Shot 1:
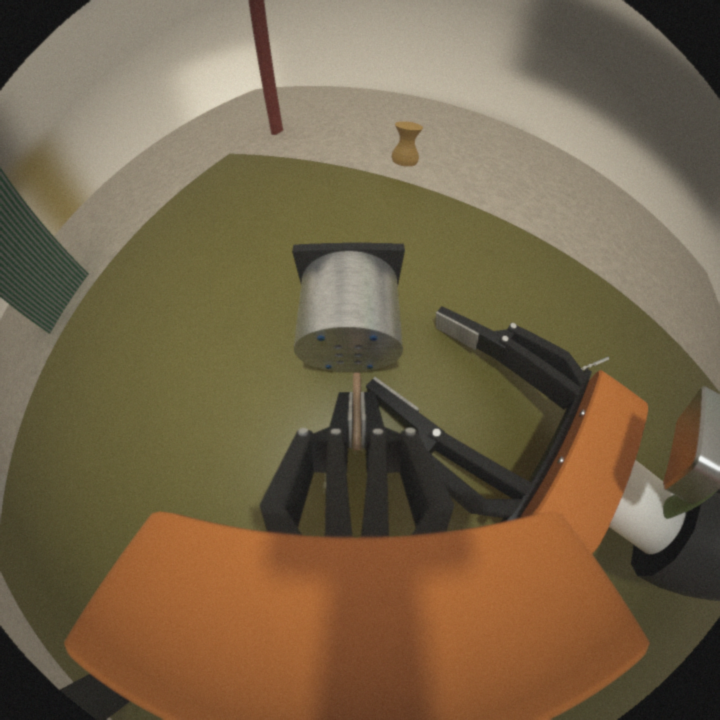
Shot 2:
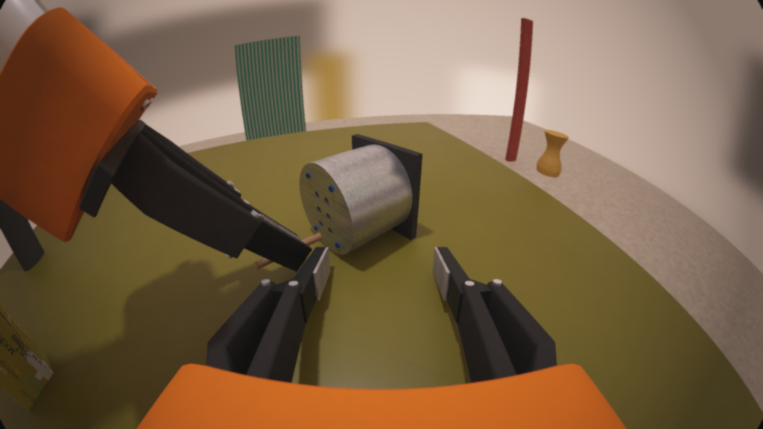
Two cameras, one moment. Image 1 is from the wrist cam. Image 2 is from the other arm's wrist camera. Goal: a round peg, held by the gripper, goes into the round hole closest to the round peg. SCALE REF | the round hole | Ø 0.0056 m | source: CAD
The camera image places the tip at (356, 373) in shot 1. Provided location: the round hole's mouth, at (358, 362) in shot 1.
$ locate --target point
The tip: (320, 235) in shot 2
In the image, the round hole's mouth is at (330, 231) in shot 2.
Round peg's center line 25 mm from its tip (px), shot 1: (356, 409)
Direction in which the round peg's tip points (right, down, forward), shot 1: [0.00, -0.91, 0.41]
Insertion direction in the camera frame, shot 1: [0.00, -0.92, 0.39]
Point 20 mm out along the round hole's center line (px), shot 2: (306, 242)
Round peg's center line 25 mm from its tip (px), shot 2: (289, 250)
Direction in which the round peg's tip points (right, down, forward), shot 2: [0.73, -0.35, 0.59]
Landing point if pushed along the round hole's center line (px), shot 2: (329, 231)
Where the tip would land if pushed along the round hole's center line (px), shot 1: (356, 362)

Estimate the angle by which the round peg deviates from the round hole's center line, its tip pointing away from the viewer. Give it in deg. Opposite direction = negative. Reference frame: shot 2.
0.7
